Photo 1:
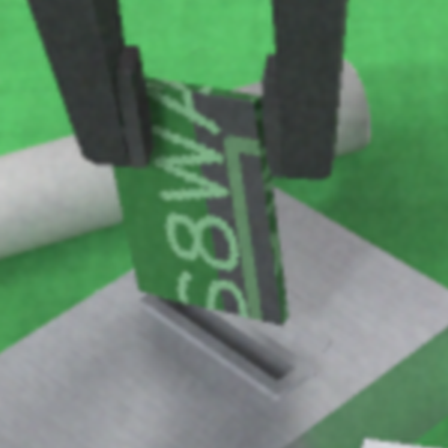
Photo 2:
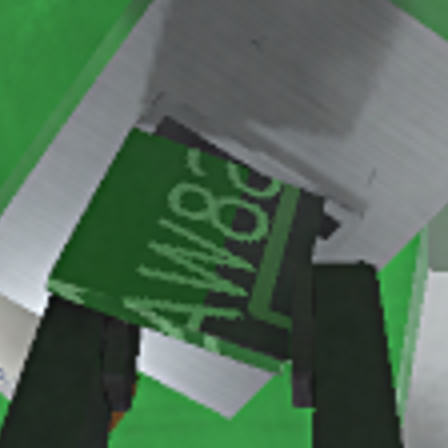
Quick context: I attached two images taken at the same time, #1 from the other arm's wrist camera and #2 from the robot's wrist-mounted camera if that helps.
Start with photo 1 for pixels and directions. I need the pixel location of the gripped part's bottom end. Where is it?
(212, 305)
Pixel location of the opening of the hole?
(224, 332)
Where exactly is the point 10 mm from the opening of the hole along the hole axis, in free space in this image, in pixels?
(216, 275)
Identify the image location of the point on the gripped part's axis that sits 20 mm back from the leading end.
(190, 174)
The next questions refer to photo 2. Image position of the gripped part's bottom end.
(226, 168)
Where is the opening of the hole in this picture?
(248, 180)
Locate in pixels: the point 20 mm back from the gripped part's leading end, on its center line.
(191, 259)
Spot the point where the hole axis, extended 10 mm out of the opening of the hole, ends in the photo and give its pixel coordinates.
(238, 231)
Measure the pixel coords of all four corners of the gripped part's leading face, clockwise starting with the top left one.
(132, 125), (326, 196), (320, 211), (128, 140)
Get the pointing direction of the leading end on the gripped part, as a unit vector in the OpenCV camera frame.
[0.08, -0.47, 0.88]
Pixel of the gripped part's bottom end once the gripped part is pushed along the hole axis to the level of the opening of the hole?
(228, 158)
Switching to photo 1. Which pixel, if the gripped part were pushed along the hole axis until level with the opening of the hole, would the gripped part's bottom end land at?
(214, 316)
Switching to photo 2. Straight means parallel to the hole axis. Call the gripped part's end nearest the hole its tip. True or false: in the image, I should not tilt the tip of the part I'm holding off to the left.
False
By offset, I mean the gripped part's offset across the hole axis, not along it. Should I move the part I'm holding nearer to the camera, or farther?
I should move it farther.
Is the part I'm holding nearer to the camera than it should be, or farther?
It's nearer than it should be.
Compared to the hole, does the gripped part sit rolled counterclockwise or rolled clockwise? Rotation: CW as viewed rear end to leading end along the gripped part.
Counterclockwise
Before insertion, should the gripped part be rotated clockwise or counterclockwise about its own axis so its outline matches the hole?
Clockwise
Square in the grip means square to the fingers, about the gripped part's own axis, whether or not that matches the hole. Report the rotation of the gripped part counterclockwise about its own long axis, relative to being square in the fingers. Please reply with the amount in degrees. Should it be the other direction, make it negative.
-22
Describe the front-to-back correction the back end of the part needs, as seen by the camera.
Leaning away from the camera
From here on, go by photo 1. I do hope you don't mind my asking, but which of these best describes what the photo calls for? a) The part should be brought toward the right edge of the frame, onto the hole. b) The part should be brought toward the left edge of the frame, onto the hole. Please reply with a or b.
a
